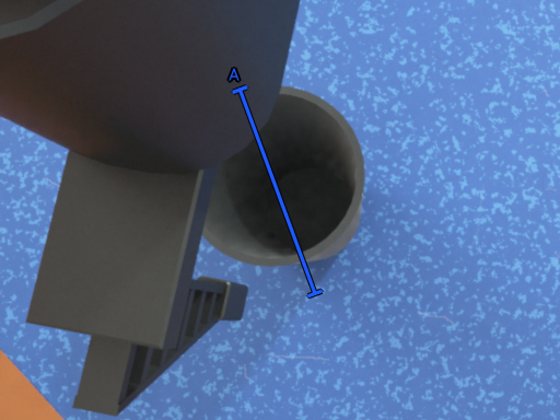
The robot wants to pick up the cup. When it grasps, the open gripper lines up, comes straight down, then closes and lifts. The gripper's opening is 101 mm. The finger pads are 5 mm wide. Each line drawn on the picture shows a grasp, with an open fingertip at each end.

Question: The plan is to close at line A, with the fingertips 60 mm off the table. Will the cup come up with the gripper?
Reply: Yes
